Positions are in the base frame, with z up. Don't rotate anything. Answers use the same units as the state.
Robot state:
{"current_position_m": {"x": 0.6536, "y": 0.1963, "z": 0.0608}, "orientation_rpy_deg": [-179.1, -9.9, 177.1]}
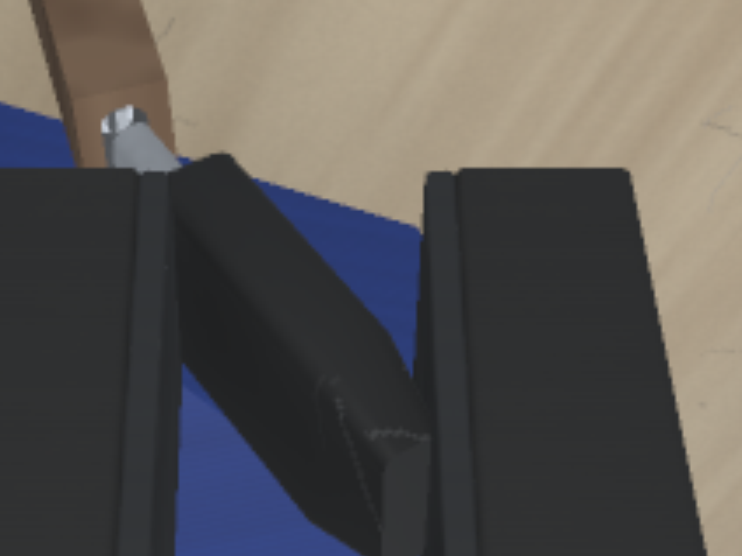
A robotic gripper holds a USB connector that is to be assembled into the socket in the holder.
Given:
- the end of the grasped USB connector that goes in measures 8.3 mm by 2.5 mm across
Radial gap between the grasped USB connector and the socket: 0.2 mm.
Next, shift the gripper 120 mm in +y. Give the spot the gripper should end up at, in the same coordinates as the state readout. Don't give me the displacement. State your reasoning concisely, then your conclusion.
Now at {"x": 0.6536, "y": 0.1963, "z": 0.0608}
Move by {"x": 0.0000, "y": 0.1200, "z": 0.0000}
x: 0.6536 + 0.0000 = 0.6536
y: 0.1963 + 0.1200 = 0.3163
z: 0.0608 + 0.0000 = 0.0608
Answer: {"x": 0.6536, "y": 0.3163, "z": 0.0608}

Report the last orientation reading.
[-179.1, -9.9, 177.1]
